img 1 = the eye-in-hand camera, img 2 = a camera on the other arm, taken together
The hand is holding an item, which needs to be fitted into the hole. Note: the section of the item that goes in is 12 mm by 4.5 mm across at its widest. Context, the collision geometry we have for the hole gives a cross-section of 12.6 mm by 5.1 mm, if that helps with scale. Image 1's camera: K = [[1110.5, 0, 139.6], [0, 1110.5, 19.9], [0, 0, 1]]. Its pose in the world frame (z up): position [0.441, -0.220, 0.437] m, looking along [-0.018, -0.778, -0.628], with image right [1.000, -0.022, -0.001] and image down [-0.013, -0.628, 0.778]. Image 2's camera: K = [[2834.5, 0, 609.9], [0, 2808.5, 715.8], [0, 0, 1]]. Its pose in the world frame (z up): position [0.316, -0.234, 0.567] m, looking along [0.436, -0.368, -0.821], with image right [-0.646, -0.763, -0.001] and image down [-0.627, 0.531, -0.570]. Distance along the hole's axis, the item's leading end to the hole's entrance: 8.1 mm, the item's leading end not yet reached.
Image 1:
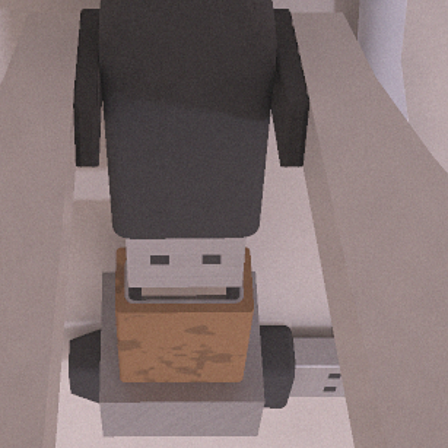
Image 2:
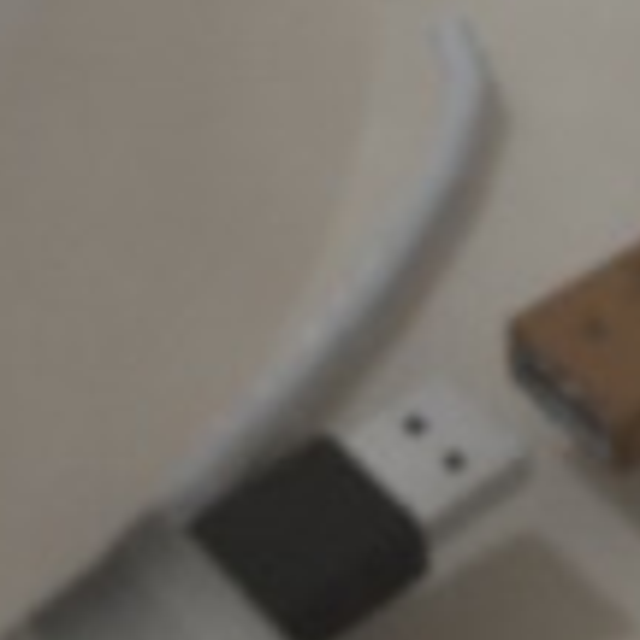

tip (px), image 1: (184, 269)
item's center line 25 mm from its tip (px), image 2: (255, 586)
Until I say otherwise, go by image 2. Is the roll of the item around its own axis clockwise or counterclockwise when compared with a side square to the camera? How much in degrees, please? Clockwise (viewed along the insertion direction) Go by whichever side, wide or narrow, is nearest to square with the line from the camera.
counterclockwise, 34°
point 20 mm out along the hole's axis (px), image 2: (379, 512)
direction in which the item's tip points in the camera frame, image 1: [0.02, 0.68, 0.73]
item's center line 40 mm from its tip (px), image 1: (186, 10)
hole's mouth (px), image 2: (562, 398)
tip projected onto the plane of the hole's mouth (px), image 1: (183, 302)
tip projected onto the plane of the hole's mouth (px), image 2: (563, 378)
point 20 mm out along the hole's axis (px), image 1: (187, 189)
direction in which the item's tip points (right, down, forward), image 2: [0.76, -0.57, 0.31]
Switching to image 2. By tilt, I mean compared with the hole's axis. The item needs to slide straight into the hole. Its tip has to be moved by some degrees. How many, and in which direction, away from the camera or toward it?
3 degrees, away from the camera.
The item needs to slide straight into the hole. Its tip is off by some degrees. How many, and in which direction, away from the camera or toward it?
3 degrees, toward the camera.
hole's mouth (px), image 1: (183, 279)
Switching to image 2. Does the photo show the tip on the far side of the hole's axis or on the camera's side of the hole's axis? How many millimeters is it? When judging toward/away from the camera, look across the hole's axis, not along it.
camera's side, 2 mm
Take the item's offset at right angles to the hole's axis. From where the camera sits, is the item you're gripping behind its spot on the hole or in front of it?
In front
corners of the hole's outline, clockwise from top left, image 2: (516, 337), (609, 421), (609, 460), (518, 376)
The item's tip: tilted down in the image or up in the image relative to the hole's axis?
up
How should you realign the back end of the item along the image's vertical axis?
Tilt it up
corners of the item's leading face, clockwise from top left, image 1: (128, 251), (239, 250), (242, 287), (128, 289)
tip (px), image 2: (489, 423)
